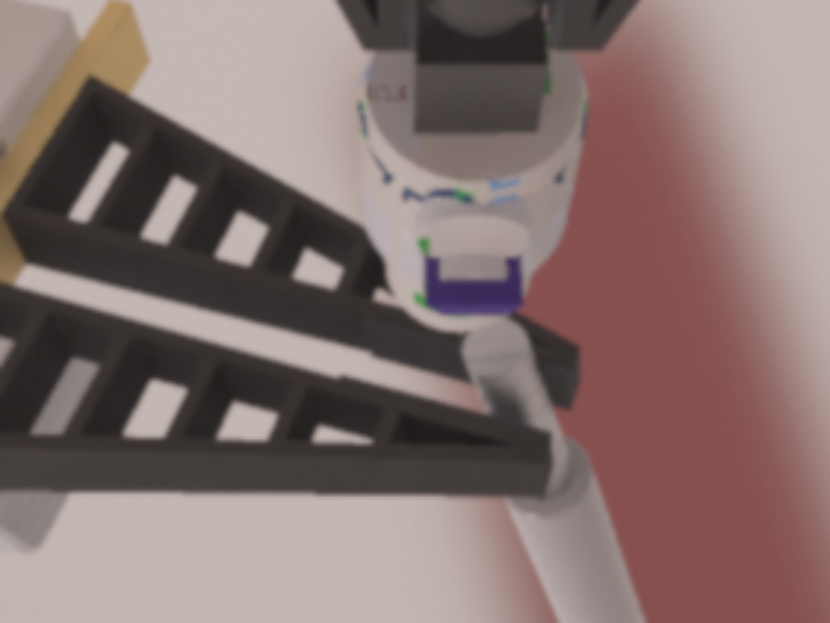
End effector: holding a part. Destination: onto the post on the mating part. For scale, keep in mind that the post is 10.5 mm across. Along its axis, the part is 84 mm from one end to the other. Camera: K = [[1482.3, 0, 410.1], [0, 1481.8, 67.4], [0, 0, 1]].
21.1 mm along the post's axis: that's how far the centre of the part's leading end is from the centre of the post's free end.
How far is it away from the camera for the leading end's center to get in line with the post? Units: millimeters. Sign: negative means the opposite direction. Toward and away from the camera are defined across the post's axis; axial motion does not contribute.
-2.2
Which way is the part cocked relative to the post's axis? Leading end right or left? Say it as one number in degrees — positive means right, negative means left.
-11
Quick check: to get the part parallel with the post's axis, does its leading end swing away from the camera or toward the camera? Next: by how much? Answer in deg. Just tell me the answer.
Toward, 13 degrees
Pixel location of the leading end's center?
(458, 264)
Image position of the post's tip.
(495, 347)
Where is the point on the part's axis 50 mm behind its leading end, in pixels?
(474, 85)
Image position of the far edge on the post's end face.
(484, 321)
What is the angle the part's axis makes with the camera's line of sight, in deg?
25 degrees
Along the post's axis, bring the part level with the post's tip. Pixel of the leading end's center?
(487, 337)
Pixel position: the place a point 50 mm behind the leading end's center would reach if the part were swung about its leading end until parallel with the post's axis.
(371, 42)
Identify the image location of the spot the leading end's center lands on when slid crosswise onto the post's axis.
(466, 274)
